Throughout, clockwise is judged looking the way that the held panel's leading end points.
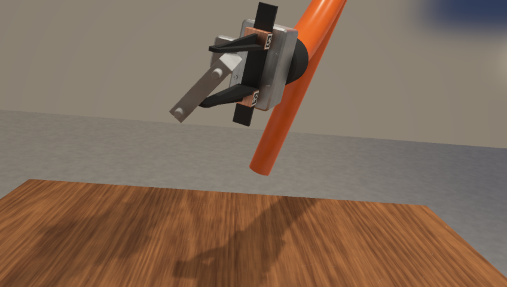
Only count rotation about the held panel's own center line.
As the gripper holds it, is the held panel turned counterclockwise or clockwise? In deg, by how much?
31.9 deg counterclockwise
